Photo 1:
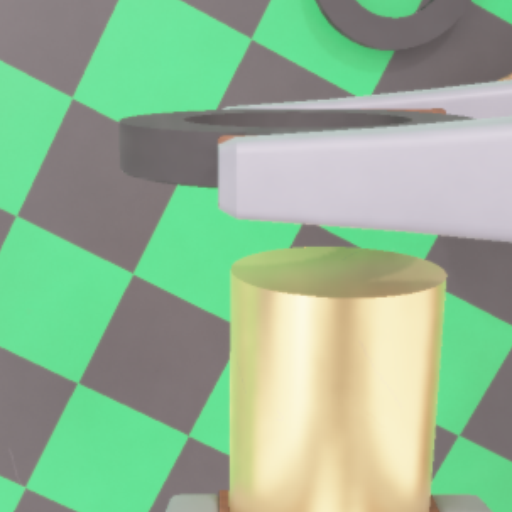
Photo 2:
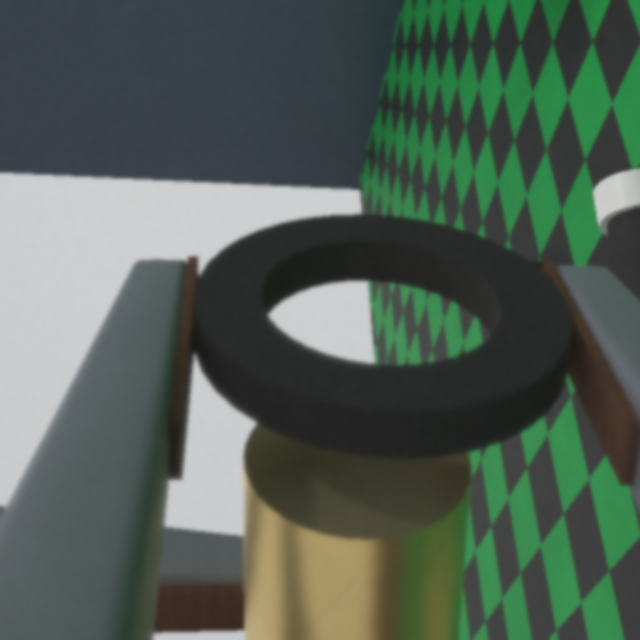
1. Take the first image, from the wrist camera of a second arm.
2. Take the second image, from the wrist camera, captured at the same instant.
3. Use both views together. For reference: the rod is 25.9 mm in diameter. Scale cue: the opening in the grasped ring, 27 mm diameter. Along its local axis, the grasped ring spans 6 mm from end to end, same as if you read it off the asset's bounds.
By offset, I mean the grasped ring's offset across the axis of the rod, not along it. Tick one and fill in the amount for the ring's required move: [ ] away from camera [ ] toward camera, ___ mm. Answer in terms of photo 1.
Toward camera, 1.9 mm
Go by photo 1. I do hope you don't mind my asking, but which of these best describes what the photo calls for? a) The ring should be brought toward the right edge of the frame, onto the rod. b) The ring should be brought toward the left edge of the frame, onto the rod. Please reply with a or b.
a
